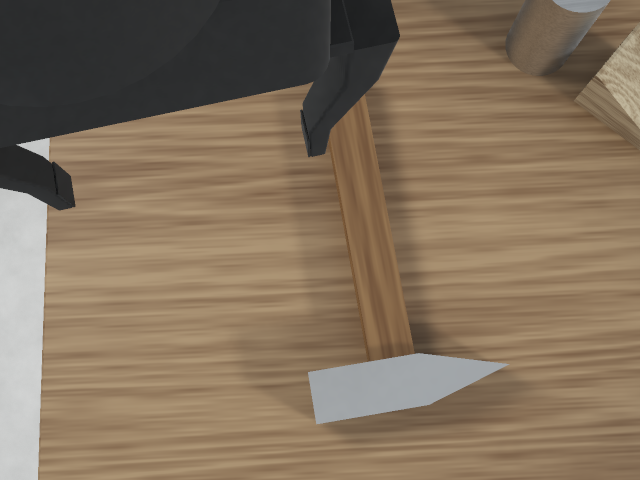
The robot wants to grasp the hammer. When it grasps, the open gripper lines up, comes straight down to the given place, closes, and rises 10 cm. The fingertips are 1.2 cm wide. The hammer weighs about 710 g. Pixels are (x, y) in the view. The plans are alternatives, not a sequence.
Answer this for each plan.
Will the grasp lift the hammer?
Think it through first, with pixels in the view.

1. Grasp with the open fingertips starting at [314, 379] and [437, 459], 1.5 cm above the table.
Way in: a finger hits the hammer at [310, 385].
Answer: No

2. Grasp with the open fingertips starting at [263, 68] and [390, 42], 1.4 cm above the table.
Way in: clear.
Between the pads: nothing. They close 0.4 cm to the side of it.
Answer: No
